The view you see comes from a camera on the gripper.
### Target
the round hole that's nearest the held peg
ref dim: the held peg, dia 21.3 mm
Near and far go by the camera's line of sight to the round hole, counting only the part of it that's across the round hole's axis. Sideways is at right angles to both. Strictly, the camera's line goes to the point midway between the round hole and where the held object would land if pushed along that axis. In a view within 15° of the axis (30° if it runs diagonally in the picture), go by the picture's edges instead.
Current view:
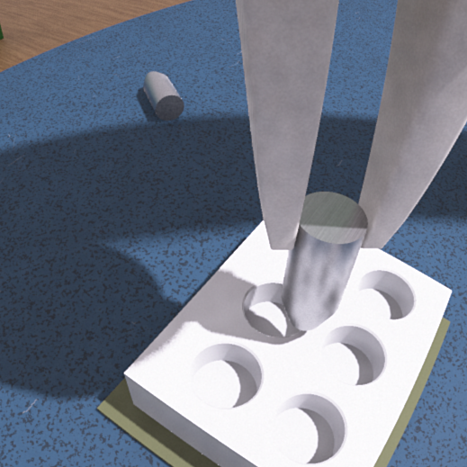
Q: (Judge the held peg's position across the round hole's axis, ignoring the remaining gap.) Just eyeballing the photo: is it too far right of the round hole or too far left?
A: It's too far right.
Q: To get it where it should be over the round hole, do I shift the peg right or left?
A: left
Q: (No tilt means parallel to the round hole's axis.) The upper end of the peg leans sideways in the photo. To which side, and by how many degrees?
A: Left, 2°
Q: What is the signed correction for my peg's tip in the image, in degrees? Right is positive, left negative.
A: -2°
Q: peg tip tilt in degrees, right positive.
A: 2
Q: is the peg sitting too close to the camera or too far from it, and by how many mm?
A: too close to the camera, 4.9 mm
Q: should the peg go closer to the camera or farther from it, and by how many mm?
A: farther from the camera, 4.9 mm
